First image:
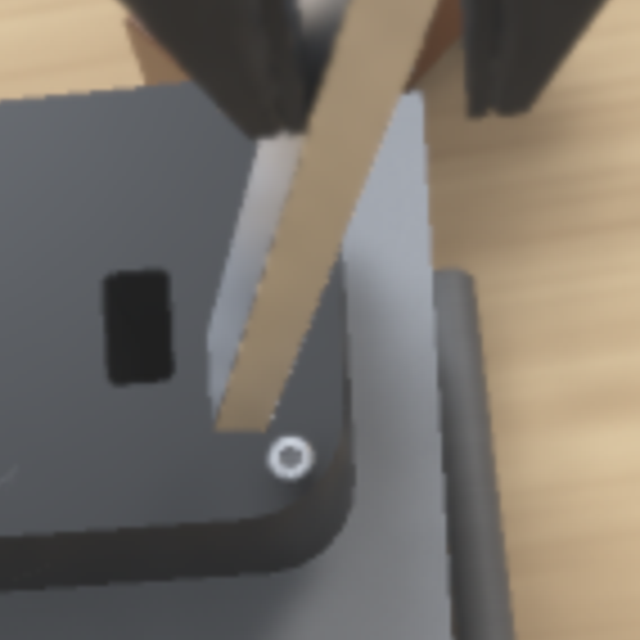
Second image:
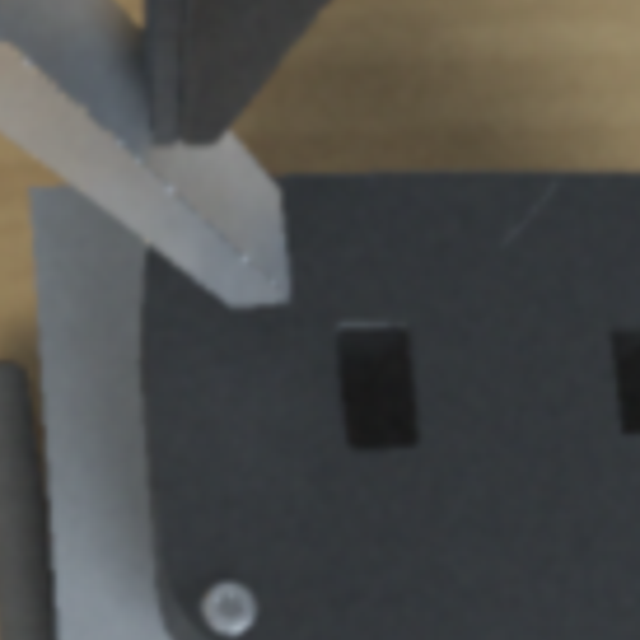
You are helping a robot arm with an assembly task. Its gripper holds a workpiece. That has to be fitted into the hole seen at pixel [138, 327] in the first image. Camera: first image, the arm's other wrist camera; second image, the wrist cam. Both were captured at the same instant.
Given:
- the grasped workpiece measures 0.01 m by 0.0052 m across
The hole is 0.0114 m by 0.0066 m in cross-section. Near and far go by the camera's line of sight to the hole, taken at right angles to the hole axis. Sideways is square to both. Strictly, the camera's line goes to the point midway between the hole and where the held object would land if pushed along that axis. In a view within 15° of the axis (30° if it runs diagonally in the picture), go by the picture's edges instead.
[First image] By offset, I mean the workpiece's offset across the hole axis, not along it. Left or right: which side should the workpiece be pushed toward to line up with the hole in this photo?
left
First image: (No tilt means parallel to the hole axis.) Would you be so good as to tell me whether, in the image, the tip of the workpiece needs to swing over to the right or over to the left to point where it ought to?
It needs to swing 18° over to the right.
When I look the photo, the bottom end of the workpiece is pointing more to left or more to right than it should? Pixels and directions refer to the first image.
left
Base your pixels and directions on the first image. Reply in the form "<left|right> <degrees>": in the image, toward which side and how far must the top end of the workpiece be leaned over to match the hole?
left 18
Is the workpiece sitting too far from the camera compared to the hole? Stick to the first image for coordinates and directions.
No
